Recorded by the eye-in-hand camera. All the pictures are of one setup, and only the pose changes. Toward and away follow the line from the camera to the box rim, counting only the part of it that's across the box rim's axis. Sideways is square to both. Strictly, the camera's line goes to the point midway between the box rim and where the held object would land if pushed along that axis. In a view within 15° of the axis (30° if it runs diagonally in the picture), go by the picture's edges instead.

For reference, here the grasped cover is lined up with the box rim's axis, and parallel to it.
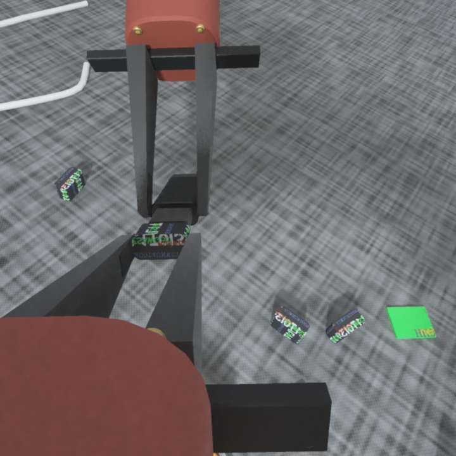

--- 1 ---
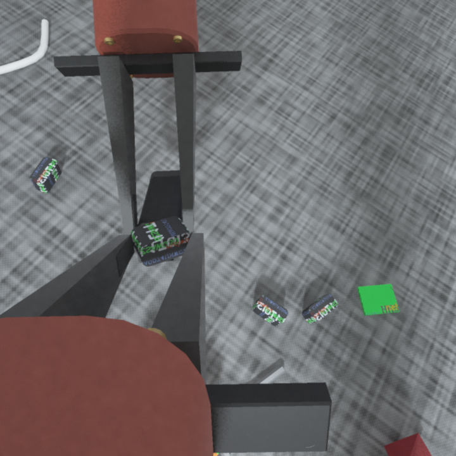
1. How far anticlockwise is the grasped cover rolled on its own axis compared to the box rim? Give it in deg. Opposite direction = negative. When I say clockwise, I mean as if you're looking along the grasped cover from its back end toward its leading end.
0

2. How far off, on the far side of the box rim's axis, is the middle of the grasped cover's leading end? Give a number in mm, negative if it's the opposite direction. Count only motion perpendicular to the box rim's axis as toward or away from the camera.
-20.2

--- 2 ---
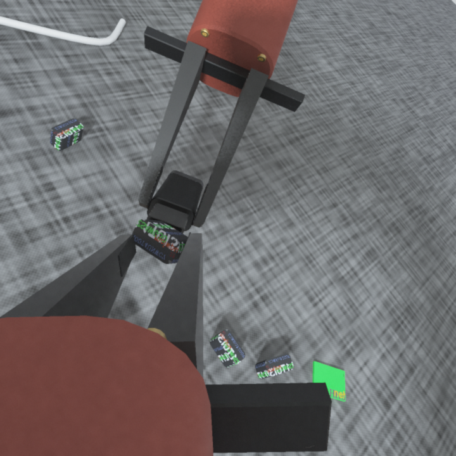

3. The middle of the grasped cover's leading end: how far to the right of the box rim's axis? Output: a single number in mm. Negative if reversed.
+6.0

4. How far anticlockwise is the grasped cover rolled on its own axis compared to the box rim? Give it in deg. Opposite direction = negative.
-2

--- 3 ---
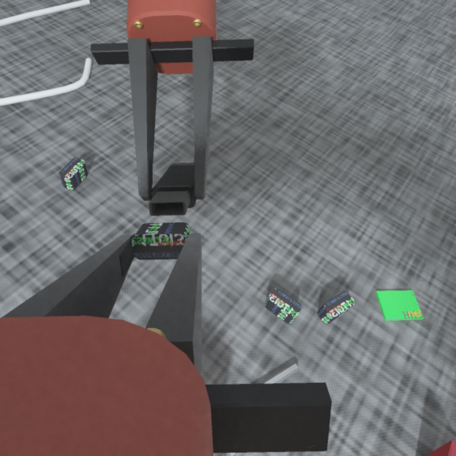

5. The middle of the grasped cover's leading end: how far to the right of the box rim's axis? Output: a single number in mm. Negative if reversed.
+4.8

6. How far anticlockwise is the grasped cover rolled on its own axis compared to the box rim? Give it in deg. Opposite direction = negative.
0

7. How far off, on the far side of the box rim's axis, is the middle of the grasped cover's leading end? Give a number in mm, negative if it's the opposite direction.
+3.4

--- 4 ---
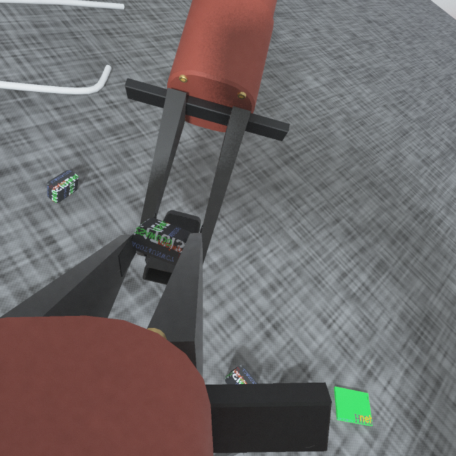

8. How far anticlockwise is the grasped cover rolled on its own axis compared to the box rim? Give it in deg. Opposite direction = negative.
-5

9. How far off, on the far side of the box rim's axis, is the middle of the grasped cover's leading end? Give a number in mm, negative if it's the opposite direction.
-22.4

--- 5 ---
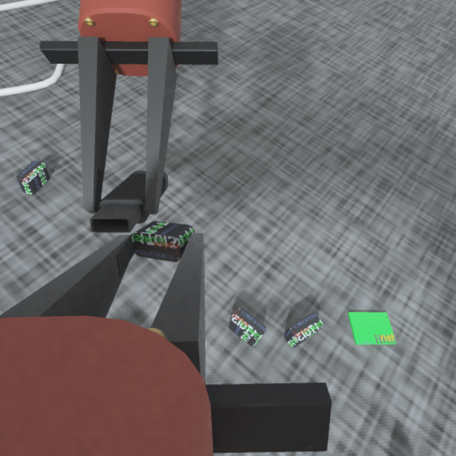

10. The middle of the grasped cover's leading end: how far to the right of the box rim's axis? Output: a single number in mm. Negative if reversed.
+31.0

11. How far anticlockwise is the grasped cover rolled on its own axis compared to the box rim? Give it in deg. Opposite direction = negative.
+2

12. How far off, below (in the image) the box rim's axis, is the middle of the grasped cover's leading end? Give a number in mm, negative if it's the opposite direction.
+2.7

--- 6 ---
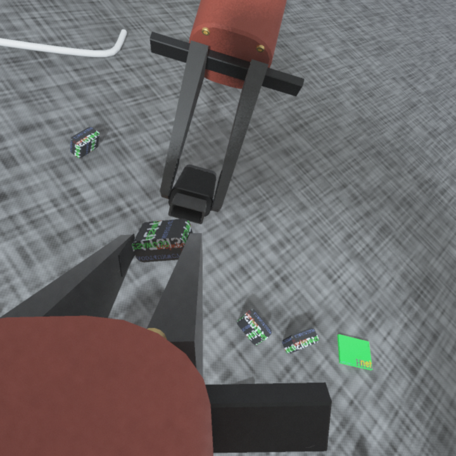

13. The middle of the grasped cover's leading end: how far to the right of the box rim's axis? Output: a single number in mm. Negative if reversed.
-5.9

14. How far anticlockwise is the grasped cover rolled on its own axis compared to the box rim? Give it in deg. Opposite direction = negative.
+25

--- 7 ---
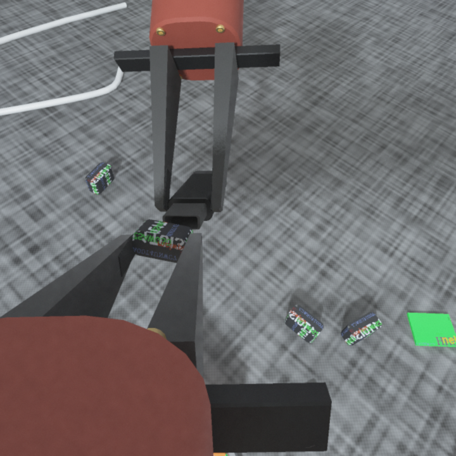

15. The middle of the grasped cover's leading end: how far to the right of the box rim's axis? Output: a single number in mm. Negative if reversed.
-2.8

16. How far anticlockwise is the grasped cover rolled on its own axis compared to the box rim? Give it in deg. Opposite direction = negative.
-11

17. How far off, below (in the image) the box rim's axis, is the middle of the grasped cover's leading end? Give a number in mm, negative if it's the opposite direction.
+0.2
